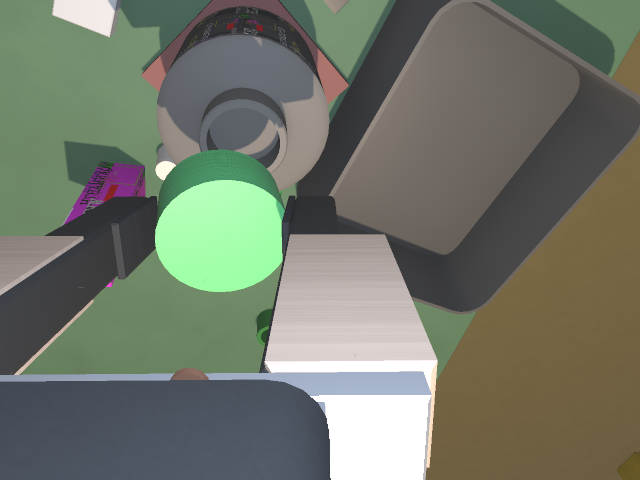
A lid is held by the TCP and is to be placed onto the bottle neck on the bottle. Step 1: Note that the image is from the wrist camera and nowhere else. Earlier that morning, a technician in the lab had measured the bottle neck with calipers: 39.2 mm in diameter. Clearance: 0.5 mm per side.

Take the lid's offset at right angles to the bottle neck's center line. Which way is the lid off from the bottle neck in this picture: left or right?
left
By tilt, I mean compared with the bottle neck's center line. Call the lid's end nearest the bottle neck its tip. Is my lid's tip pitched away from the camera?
Yes.
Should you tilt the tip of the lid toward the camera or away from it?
toward
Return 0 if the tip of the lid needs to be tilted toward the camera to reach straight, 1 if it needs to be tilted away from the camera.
0
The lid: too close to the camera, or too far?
Too far
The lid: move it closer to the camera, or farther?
Closer
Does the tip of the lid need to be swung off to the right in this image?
Yes.
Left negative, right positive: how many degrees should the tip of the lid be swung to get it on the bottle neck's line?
7°
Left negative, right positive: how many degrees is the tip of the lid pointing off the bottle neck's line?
-7°
